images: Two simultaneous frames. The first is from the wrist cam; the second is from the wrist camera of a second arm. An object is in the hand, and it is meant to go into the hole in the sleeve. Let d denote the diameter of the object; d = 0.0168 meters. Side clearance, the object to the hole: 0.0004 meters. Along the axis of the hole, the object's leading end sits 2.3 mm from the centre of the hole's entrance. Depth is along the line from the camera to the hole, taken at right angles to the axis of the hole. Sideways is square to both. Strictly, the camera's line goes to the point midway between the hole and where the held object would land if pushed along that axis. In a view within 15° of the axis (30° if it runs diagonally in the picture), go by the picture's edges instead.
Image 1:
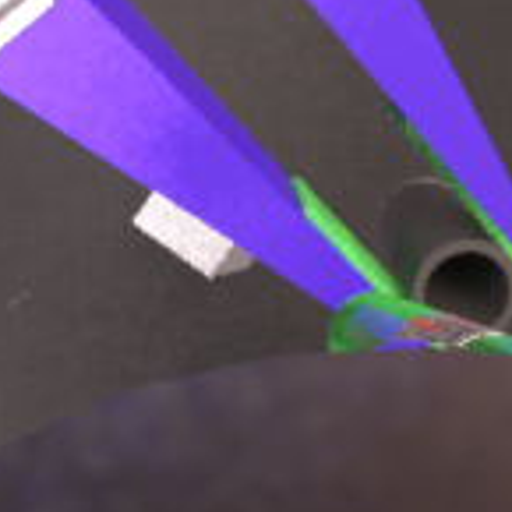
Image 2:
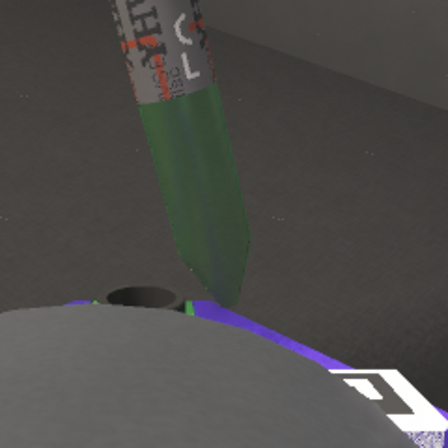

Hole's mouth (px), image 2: [141, 297]
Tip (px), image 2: [229, 304]
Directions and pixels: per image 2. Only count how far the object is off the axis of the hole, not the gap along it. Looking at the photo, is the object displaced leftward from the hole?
No
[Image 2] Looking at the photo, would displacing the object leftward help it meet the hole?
Yes
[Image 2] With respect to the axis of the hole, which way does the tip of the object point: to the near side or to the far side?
Far side
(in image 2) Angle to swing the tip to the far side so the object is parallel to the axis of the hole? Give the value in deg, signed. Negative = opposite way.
-4
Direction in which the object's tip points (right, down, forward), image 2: [0.26, 0.87, 0.42]
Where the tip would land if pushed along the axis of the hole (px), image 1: [349, 322]
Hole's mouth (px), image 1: [467, 293]
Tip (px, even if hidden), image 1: [350, 326]
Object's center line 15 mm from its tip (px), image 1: [372, 336]
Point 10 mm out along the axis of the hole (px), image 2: [141, 259]
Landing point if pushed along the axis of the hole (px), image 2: [228, 313]
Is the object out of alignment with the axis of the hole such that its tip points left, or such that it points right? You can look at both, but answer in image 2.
Right
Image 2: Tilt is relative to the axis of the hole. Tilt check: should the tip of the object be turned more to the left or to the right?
left
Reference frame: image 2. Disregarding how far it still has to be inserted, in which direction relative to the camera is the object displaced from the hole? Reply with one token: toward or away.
toward
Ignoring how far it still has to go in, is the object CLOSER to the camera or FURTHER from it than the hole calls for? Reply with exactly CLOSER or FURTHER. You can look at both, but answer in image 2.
CLOSER
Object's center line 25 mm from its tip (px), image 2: [204, 204]
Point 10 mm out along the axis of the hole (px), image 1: [477, 310]
